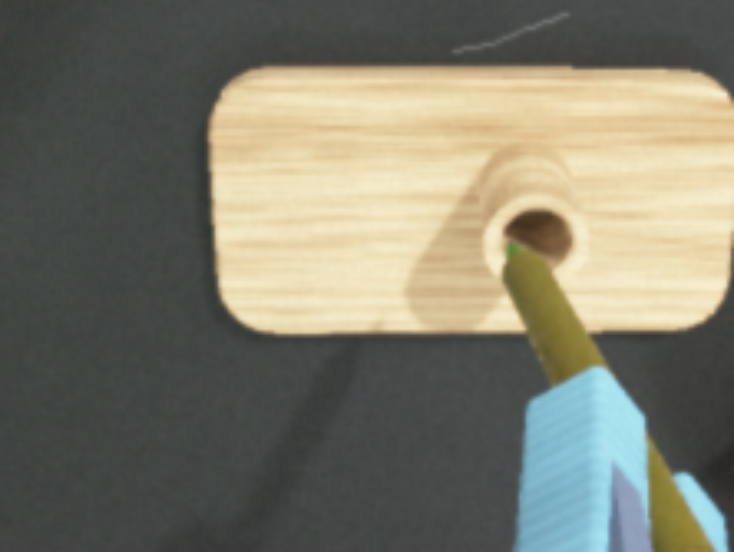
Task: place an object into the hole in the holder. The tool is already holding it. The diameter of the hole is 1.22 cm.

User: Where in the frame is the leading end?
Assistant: (509,243)
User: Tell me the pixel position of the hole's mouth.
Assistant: (536,244)
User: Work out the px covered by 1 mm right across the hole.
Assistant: 5.9
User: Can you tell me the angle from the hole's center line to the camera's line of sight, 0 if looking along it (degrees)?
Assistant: 24°
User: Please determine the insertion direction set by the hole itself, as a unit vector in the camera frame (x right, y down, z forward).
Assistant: [-0.12, -0.42, 0.90]
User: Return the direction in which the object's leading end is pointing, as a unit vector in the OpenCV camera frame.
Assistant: [-0.23, -0.34, 0.91]
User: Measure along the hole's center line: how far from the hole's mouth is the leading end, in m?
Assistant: 0.0144 m
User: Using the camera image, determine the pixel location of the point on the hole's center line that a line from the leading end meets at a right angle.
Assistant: (543,280)
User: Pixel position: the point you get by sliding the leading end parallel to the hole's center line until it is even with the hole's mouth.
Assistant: (504,209)
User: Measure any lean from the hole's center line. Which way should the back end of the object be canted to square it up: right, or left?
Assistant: It should be canted left.
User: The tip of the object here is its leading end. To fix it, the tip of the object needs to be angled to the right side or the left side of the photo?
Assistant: It needs to be angled to the right side.
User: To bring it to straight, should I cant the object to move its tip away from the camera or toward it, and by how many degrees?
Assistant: Tip toward the camera, 3°
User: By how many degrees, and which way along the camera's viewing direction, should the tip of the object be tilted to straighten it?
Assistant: 3° toward the camera
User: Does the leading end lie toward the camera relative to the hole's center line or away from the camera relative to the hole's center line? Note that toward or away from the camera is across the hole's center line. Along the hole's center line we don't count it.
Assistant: Toward
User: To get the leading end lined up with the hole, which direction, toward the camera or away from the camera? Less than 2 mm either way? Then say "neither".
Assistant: Away
